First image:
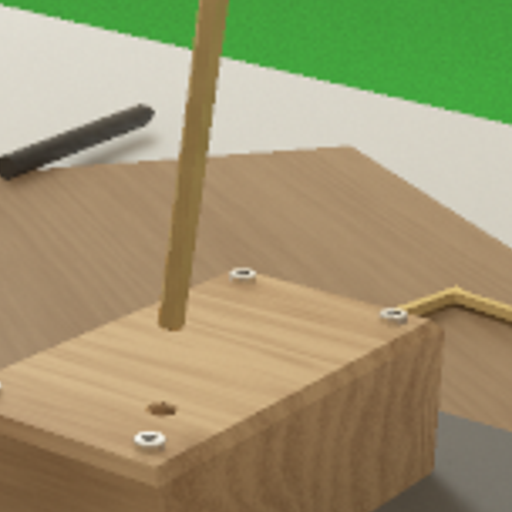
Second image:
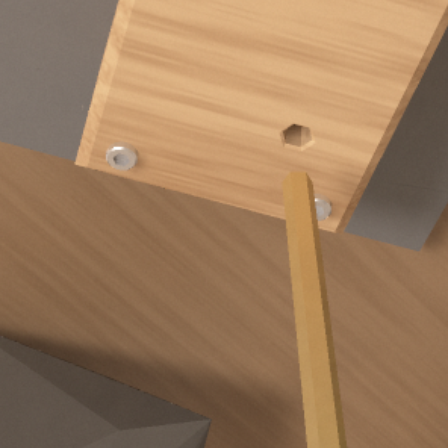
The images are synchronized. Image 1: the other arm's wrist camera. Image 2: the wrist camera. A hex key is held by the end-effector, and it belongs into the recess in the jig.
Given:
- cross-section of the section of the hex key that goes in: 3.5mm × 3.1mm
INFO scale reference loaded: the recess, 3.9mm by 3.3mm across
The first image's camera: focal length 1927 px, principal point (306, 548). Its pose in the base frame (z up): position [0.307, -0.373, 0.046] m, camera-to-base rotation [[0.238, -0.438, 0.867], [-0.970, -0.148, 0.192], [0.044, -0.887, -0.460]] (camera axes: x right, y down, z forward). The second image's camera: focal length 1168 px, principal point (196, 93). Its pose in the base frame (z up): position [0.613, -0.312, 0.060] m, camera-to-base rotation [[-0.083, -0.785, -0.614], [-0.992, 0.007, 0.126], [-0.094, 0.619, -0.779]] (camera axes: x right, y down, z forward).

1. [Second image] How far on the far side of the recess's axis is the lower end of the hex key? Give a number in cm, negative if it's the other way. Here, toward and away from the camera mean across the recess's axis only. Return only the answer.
-0.22

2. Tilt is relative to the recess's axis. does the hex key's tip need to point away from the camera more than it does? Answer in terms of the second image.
no

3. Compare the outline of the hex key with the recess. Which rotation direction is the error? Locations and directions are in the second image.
Counterclockwise

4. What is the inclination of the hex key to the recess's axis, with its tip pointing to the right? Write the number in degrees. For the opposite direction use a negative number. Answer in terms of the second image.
-5
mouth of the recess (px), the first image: (161, 409)
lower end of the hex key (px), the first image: (170, 327)
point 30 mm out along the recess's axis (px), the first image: (164, 176)
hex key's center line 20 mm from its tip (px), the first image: (191, 169)
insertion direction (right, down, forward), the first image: [-0.04, 0.89, 0.46]
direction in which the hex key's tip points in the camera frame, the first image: [-0.15, 0.89, 0.42]
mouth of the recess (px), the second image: (297, 137)
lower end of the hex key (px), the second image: (297, 180)
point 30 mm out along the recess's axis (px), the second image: (289, 325)
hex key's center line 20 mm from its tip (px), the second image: (311, 304)
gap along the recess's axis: 1.02 cm
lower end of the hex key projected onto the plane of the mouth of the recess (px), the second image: (299, 124)
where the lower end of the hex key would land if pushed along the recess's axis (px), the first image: (169, 403)

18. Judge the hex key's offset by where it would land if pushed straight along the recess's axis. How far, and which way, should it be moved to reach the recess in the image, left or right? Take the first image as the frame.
0.9 mm left

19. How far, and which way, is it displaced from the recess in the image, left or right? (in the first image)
0.9 mm right
